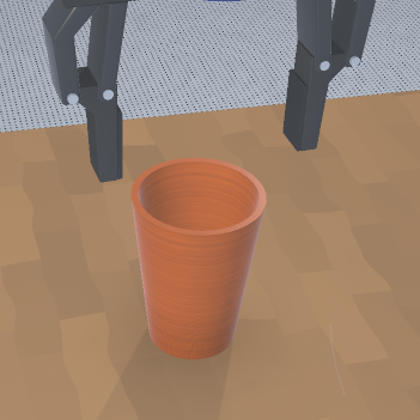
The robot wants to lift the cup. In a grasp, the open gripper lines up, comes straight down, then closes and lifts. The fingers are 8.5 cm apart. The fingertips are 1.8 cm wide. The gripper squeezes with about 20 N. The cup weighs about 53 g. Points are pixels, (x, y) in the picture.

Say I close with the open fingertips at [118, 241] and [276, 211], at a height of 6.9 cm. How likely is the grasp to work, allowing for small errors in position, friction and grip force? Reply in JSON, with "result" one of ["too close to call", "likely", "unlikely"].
{"result": "likely"}
